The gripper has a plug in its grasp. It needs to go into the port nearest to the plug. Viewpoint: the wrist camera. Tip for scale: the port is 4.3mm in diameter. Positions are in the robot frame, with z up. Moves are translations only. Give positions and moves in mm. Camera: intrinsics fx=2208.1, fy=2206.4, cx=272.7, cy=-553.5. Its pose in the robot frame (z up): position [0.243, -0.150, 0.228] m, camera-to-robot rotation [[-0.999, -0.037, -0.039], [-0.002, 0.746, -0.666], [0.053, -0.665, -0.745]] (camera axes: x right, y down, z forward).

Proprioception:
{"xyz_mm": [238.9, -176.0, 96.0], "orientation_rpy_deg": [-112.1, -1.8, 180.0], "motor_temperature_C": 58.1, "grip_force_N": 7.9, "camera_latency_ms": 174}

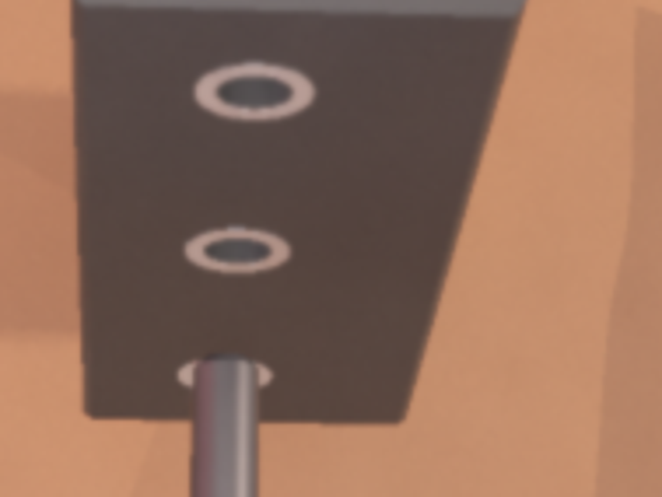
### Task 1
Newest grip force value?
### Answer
7.9 N
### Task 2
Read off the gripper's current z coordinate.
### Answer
96.0
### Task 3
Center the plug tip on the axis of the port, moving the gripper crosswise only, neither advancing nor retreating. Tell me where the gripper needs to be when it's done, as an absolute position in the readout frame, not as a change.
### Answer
[238.3, -176.0, 95.9]
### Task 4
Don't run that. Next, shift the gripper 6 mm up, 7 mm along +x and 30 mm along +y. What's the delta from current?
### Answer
[7.0, 30.0, 6.0]
